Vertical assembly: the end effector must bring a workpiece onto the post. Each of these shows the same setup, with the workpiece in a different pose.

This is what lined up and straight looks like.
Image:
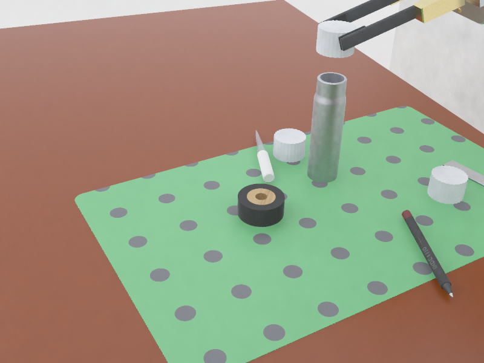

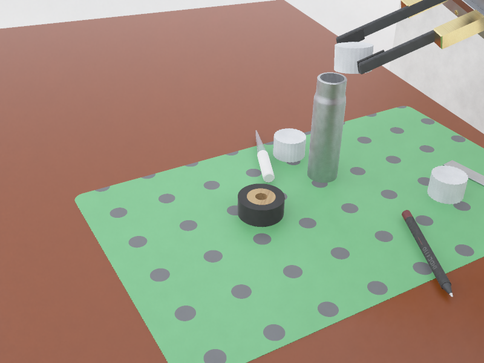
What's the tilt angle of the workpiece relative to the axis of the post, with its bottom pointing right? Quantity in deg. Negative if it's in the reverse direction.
4
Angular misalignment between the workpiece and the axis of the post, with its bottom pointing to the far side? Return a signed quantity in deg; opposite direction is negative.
-10
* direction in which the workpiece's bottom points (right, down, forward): [0.02, 0.93, 0.38]

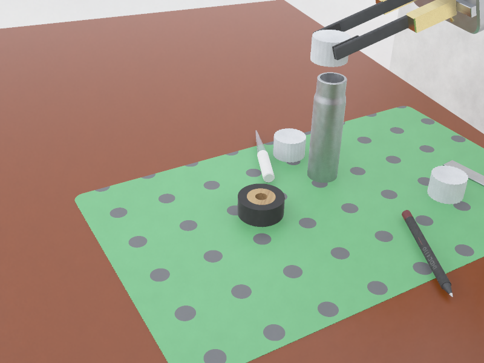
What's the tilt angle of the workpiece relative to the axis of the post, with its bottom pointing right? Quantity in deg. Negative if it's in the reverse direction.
0
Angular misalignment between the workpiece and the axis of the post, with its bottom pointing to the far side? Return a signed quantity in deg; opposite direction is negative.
0
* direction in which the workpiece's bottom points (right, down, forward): [-0.01, 0.84, 0.55]

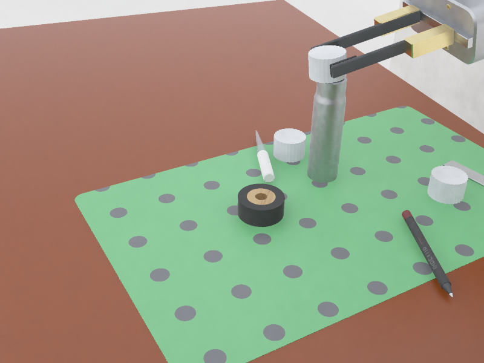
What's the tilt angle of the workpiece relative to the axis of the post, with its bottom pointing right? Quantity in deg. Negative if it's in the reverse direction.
7
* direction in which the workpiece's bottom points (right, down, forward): [0.10, 0.84, 0.54]

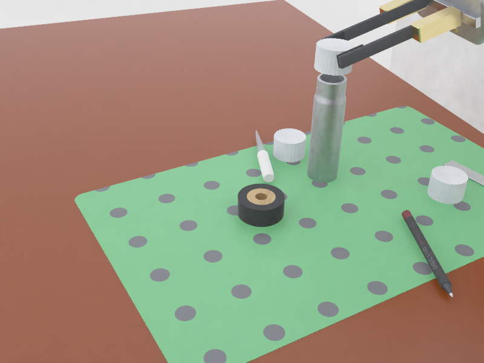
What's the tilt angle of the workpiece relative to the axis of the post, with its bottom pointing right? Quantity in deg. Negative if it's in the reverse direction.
-1
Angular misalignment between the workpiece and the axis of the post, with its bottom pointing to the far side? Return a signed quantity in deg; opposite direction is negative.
-1
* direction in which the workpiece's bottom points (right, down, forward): [-0.03, 0.84, 0.54]

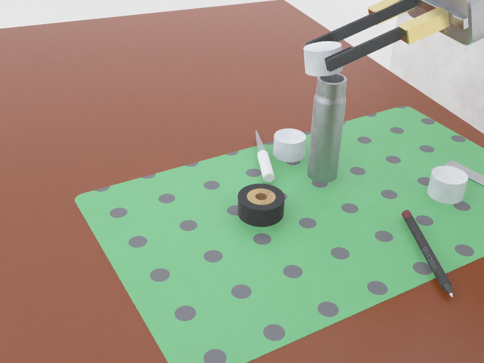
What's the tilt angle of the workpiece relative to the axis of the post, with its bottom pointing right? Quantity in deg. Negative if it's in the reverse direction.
9
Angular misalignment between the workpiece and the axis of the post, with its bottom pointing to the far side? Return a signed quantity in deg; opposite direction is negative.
-5
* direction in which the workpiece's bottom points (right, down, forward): [0.12, 0.88, 0.45]
